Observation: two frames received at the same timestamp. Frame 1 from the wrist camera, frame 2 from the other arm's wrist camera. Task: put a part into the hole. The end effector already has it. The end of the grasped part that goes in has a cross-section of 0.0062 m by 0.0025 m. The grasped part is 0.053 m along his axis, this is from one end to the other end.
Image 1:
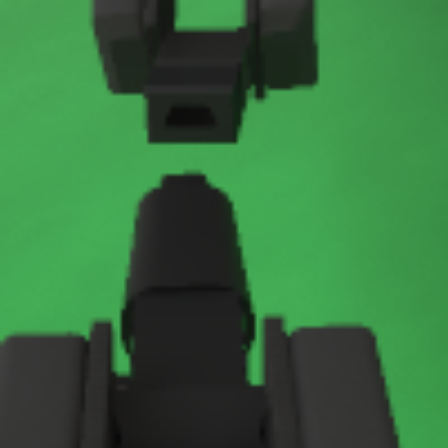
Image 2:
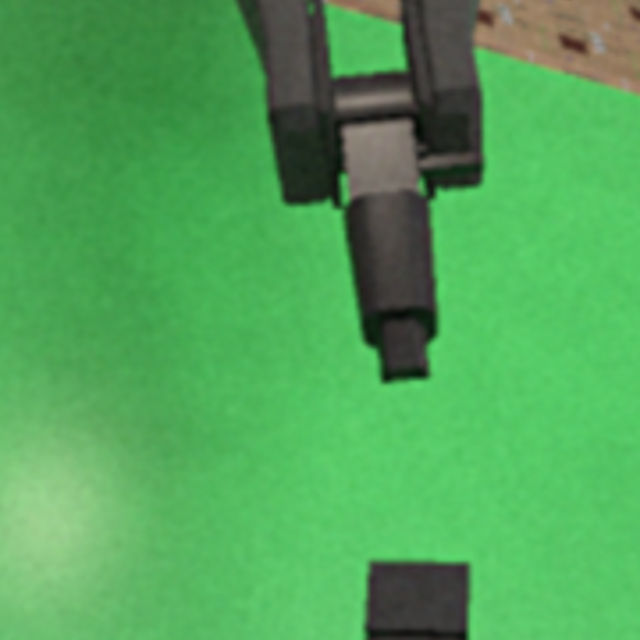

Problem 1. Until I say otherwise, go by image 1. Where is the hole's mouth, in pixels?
(190, 117)
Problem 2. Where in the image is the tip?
(184, 183)
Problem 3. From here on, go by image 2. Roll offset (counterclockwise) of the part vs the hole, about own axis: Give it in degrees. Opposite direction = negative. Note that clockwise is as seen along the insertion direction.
-2.1
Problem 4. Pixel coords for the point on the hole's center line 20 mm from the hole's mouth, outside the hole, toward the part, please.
(426, 428)
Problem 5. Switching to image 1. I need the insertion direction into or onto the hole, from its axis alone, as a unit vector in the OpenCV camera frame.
[0.10, -0.42, 0.90]
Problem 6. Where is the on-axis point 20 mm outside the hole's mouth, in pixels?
(167, 186)
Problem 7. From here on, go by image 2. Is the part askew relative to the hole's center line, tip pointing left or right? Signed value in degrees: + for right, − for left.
7.5
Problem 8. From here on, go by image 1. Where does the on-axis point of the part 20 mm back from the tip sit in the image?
(186, 282)
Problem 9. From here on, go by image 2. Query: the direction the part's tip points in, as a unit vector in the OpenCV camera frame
[0.10, 0.82, -0.56]
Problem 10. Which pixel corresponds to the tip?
(405, 374)
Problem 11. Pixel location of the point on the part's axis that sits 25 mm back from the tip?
(388, 232)
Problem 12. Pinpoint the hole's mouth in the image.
(420, 575)
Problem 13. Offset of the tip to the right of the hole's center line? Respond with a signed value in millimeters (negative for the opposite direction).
-2.8
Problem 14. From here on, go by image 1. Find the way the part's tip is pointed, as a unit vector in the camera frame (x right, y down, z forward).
[-0.04, -0.46, 0.89]
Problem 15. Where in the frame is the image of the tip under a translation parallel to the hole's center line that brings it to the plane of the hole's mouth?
(211, 94)
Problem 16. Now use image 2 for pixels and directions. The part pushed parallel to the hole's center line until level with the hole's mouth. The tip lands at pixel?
(394, 561)
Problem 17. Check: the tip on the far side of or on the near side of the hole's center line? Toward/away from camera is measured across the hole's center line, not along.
near side
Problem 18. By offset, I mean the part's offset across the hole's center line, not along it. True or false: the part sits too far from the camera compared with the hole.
False
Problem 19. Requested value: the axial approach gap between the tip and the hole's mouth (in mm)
25.7 mm
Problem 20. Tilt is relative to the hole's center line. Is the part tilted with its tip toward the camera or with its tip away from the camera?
It's tilted 3.2° with its tip toward the camera.
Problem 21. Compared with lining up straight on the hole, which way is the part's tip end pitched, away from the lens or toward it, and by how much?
Toward the lens, 3.2°
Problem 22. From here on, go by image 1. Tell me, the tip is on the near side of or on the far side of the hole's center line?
near side
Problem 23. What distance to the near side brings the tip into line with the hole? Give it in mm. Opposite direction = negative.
-3.6
